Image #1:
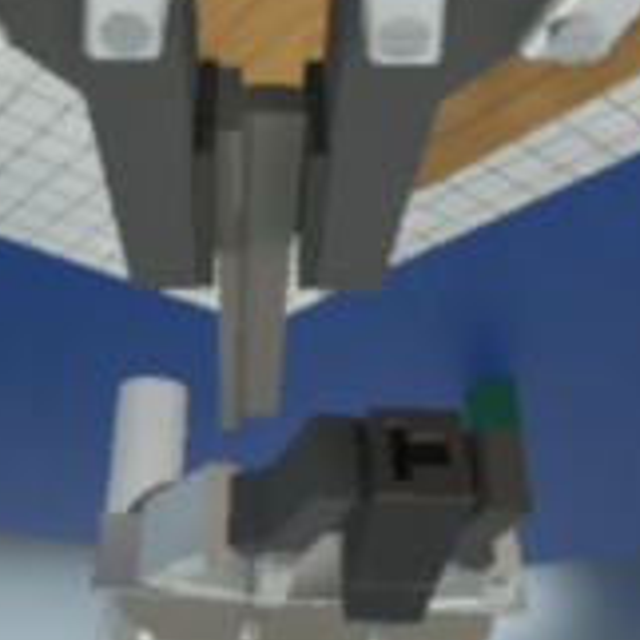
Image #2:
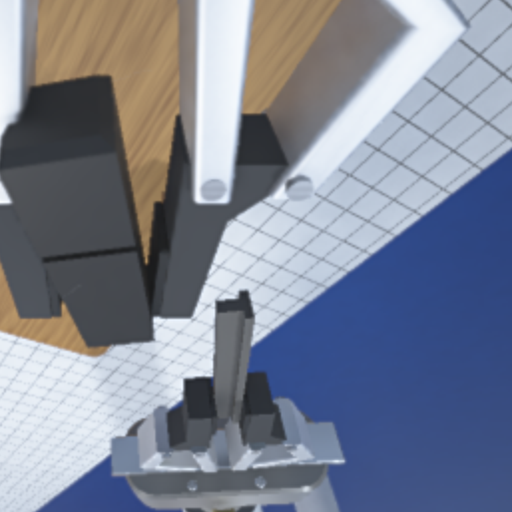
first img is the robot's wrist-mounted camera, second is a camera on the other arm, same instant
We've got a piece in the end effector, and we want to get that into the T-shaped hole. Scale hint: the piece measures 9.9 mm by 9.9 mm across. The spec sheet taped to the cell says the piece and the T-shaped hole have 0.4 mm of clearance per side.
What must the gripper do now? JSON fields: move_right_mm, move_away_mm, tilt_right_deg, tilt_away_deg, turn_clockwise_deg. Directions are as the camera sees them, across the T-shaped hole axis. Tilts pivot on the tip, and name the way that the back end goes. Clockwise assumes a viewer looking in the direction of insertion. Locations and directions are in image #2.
{"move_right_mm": -31.8, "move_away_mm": -5.2, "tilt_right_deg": 0, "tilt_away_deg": 6, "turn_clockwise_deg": 0}
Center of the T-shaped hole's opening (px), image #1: [419, 451]
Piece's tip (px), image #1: [248, 403]
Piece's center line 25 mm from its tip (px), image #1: [251, 338]
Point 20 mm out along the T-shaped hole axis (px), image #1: [436, 395]
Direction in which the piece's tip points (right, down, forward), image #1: [-0.02, 0.62, 0.78]
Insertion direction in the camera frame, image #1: [-0.02, 0.70, 0.72]
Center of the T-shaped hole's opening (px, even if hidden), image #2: [119, 315]
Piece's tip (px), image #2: [233, 304]
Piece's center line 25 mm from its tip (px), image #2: [230, 347]
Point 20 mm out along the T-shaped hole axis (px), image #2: [129, 344]
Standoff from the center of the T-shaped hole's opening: 9.1 mm
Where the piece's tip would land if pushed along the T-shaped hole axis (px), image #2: [235, 289]
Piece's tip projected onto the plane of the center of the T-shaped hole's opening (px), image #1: [248, 427]

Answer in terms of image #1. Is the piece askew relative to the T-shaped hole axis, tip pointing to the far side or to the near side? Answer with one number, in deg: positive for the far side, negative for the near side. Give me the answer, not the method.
6

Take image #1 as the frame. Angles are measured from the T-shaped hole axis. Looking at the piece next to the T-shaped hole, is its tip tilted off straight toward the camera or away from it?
Its tip is tilted off away from the camera.
